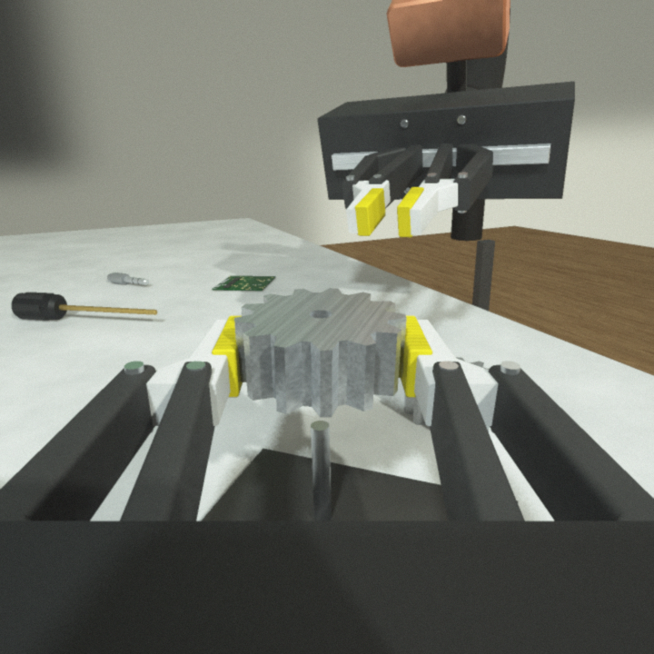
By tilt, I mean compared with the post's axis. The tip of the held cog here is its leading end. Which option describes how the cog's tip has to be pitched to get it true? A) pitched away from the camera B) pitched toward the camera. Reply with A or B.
B
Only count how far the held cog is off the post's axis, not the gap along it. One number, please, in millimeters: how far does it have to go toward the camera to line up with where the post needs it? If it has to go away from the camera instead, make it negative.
-4.3 mm
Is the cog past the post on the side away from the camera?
No
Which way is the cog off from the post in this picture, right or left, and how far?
Right, 0.7 mm
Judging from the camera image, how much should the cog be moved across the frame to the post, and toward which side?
0.7 mm toward the left
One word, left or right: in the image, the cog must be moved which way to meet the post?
left
